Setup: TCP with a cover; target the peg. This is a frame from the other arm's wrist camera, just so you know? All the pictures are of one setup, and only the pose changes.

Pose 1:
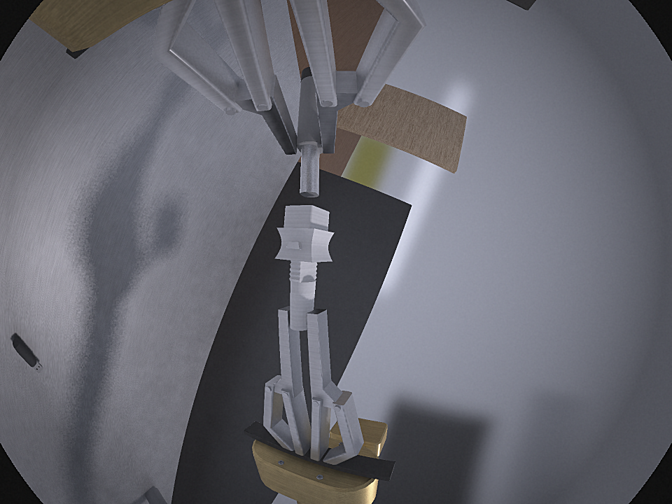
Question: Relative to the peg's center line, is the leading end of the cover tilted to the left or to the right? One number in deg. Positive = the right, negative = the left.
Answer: 4
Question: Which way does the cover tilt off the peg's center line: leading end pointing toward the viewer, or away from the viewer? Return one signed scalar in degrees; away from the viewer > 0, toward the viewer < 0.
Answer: -1
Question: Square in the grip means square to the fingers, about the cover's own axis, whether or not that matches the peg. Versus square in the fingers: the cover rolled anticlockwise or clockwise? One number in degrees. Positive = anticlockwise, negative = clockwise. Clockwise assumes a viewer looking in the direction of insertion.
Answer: 0
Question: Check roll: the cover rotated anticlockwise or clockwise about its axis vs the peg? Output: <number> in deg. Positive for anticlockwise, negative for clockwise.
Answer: 15
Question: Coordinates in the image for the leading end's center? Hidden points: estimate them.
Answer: (308, 208)
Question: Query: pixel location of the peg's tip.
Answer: (309, 194)
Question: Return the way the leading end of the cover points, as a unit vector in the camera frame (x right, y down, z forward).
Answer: [0.07, -1.00, -0.01]
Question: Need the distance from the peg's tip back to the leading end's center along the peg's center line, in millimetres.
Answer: 10.0 mm

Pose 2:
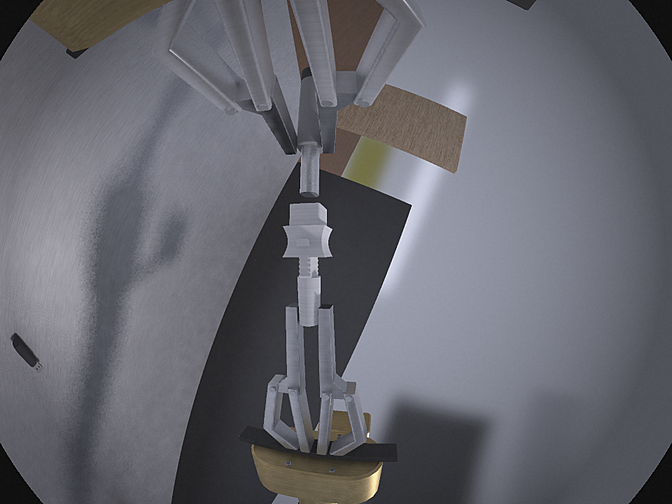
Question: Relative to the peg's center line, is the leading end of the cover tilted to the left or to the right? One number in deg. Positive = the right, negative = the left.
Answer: 0
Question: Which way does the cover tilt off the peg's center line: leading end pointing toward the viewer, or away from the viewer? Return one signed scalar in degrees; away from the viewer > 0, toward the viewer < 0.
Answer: 0
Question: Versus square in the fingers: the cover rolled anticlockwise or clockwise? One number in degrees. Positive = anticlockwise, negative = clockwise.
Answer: 0
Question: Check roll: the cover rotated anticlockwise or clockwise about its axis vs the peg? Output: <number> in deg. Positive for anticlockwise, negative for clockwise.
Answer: 0
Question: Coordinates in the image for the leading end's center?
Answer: (309, 206)
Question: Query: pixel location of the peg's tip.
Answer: (309, 194)
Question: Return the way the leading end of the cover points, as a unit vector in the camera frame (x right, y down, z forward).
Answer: [0.00, -1.00, 0.00]
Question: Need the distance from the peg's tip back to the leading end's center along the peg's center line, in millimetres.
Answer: 8.0 mm

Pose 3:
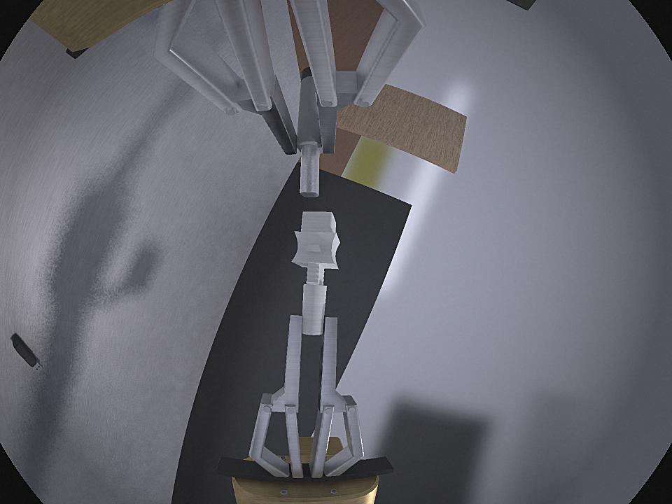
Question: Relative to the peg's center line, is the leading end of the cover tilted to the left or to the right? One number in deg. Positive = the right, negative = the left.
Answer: 4
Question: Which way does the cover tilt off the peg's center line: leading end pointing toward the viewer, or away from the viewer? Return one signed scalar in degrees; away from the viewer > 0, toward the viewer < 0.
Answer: 10
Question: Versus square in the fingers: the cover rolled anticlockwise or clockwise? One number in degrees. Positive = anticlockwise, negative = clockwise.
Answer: 17
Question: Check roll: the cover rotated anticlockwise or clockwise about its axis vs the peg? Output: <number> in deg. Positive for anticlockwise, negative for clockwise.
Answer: -2
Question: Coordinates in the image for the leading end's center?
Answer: (320, 217)
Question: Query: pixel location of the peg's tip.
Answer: (309, 194)
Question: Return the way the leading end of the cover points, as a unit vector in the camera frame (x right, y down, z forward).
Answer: [0.06, -0.98, 0.17]
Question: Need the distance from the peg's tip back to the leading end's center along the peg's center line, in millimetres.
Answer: 14.1 mm

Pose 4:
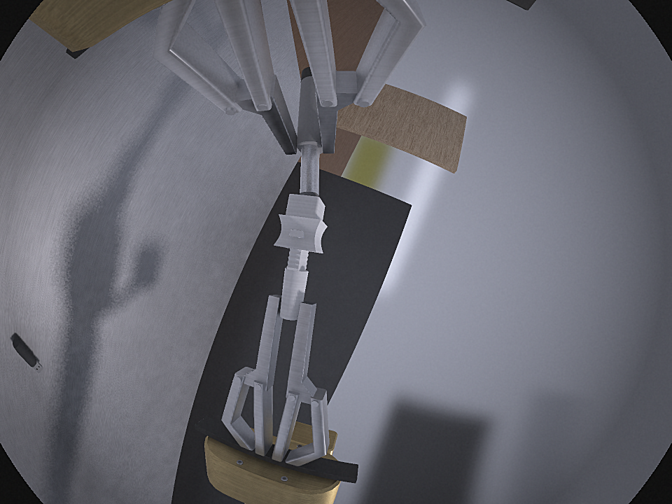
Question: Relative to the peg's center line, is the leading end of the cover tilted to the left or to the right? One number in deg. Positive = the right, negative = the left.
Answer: 9
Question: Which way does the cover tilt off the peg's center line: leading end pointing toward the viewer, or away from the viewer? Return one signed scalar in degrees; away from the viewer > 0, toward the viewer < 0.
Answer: 0
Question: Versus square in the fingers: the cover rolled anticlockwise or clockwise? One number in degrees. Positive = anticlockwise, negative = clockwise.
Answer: -3
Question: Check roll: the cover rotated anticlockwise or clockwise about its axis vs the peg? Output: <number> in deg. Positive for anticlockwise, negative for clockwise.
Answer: -2
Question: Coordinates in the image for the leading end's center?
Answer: (308, 200)
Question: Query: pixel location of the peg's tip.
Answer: (309, 194)
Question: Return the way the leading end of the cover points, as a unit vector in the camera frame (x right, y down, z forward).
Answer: [0.15, -0.99, 0.02]
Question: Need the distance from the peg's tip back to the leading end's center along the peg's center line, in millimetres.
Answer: 4.0 mm

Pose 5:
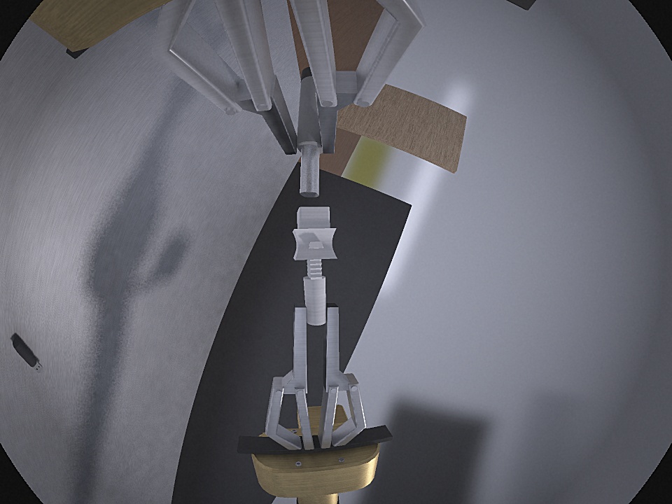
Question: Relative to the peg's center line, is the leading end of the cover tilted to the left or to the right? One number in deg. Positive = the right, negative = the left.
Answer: -2
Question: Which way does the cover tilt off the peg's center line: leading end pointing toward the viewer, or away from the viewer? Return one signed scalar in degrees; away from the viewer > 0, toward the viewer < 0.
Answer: -2
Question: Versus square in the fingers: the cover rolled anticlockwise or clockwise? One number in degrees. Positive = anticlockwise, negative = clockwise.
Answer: 0
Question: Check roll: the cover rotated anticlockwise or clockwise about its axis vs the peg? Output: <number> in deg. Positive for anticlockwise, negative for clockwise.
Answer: -20
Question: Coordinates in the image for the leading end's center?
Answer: (312, 209)
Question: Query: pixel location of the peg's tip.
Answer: (309, 194)
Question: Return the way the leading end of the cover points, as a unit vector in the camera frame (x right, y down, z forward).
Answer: [-0.03, -1.00, -0.03]
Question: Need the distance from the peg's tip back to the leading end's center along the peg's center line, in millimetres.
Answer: 9.1 mm
